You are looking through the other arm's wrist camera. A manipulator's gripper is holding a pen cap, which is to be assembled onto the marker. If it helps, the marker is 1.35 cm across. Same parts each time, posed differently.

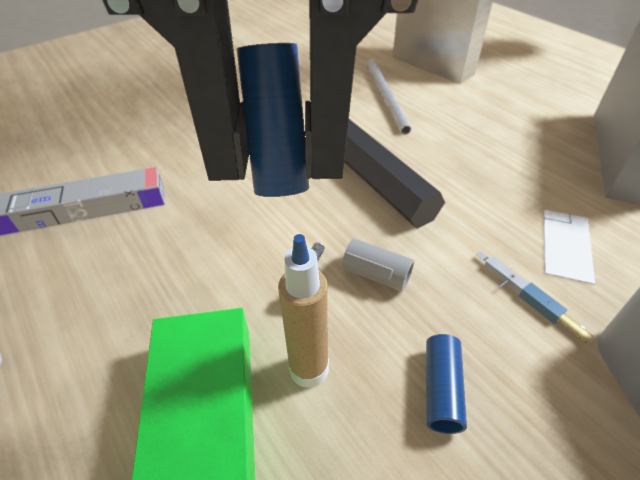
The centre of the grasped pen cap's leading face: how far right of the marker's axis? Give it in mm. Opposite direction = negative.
-4.3
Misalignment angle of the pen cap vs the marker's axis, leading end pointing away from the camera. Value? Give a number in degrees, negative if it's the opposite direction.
-29
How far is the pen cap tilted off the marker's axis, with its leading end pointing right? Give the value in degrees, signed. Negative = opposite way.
0
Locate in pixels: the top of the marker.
[299, 238]
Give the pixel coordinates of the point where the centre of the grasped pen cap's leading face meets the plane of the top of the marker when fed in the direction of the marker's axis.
[286, 239]
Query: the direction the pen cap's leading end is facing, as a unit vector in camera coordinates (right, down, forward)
[0.07, 0.95, 0.31]
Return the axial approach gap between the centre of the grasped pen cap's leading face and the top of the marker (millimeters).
22.5

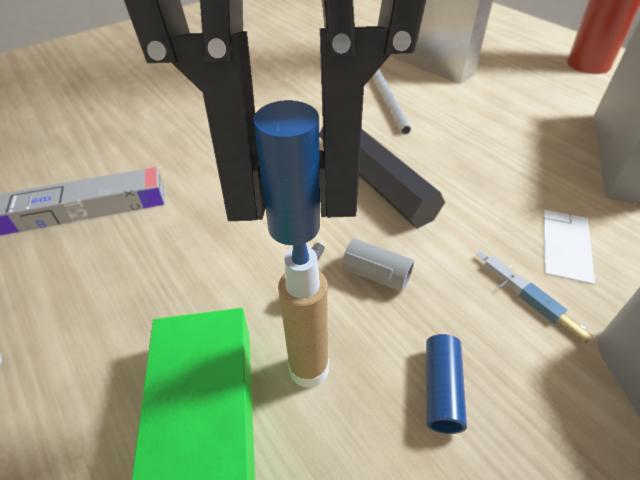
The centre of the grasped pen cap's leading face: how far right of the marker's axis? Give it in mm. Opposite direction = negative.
-1.5
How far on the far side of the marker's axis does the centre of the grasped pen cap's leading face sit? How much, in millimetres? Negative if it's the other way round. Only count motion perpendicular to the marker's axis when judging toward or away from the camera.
-1.9
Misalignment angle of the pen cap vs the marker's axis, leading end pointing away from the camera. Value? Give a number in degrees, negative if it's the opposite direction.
1
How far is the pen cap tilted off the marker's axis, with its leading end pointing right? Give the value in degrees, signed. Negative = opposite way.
-1
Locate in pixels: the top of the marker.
[299, 238]
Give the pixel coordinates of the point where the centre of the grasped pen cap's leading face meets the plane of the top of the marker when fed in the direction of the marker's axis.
[295, 242]
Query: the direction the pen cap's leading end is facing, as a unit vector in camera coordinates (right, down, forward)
[0.00, 0.68, 0.74]
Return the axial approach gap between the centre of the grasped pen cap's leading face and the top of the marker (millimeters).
7.8

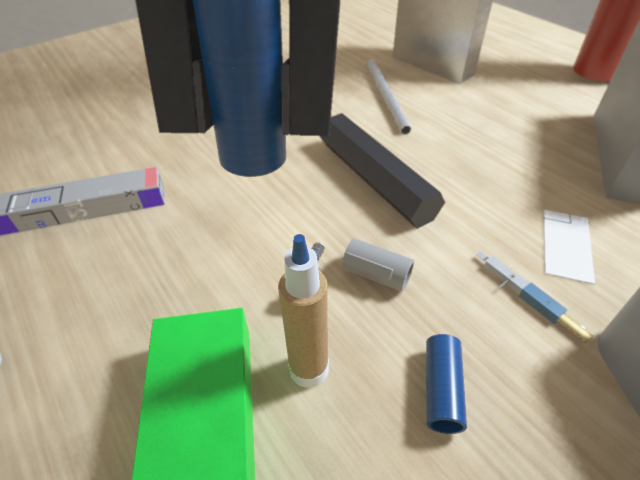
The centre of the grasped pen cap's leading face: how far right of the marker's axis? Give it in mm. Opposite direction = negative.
-11.1
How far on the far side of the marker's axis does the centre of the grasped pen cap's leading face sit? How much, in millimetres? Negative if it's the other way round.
-10.9
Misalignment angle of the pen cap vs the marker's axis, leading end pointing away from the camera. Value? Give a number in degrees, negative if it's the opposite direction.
-2
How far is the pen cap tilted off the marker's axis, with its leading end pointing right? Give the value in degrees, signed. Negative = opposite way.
-3
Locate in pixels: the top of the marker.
[299, 238]
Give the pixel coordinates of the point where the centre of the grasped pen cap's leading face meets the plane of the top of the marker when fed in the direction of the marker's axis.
[269, 265]
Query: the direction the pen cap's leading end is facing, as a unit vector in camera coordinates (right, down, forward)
[-0.02, 0.72, 0.70]
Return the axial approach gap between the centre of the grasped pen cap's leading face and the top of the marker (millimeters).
44.3
